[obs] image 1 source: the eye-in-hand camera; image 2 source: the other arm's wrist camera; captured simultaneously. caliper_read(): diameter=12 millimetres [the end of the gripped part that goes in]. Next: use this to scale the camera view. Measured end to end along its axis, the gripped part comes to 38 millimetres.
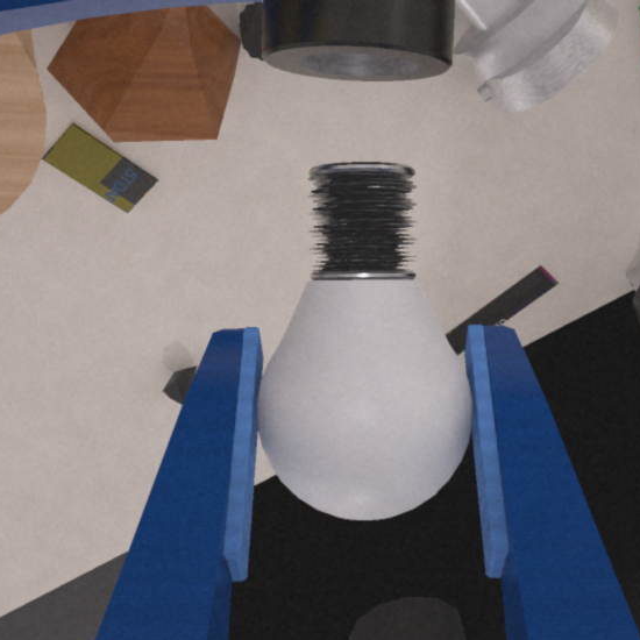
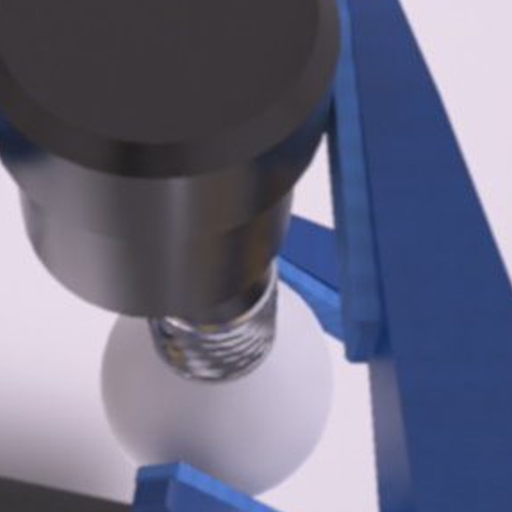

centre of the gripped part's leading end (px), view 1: x=361, y=168
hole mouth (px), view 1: x=357, y=65
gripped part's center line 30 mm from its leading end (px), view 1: x=365, y=444
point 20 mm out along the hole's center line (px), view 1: x=350, y=246
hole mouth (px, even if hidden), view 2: x=156, y=197
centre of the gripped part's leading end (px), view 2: x=208, y=265
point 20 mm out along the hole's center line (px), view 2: x=156, y=312
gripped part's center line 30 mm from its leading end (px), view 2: x=217, y=393
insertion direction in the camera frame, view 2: [0.00, -0.60, -0.80]
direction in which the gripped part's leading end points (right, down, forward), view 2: [-0.06, -0.57, -0.82]
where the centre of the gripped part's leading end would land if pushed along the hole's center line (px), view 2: x=212, y=195
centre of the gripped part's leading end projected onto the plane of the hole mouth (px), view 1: x=366, y=58
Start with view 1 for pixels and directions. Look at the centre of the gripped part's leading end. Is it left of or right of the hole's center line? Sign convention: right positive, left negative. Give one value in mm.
1.0
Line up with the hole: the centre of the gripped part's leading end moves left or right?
left
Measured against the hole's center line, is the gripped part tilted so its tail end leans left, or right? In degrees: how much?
right, 3°
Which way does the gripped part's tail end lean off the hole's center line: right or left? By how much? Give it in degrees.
right, 3°
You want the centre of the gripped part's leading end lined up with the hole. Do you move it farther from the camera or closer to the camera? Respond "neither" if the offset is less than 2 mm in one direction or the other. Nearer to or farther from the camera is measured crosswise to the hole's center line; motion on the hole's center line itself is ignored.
farther
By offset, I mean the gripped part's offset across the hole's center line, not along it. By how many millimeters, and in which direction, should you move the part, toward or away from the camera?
4.3 mm away from the camera
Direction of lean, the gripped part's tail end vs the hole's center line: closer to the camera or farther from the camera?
closer
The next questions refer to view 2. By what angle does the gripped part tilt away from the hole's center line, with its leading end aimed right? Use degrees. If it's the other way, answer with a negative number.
-3
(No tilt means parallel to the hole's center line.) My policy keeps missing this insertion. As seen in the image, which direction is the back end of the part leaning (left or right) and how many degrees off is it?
Right, 3 degrees
